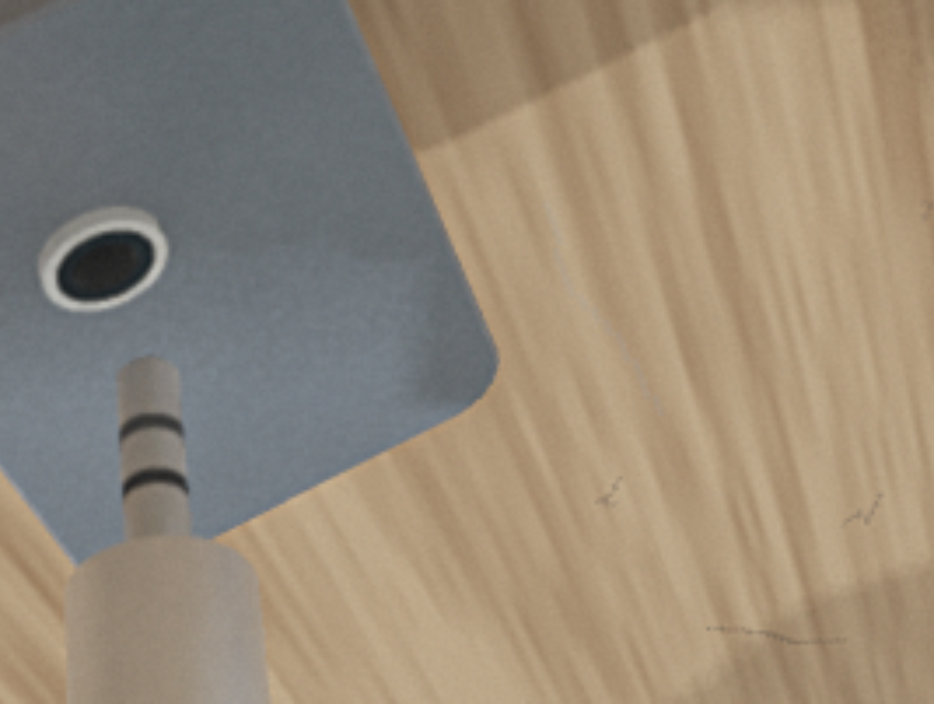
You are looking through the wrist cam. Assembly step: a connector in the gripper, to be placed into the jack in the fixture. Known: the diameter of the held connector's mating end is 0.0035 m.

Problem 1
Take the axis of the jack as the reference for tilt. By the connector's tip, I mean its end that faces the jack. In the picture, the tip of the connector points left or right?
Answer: right
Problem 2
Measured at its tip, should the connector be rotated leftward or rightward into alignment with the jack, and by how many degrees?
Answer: Leftward, 14°
